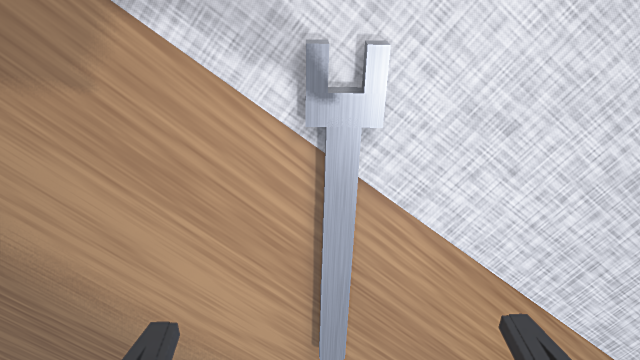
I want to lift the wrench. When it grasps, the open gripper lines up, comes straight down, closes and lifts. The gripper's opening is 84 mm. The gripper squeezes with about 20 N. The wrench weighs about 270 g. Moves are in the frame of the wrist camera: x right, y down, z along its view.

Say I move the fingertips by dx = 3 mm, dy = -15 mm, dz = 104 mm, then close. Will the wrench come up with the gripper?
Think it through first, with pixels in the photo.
Open fingertips: (251, 227) and (419, 224)
Their height above the table: 16 mm
Way in: clear.
Between the pads: nothing. They close 7 mm short of it.
Answer: No.
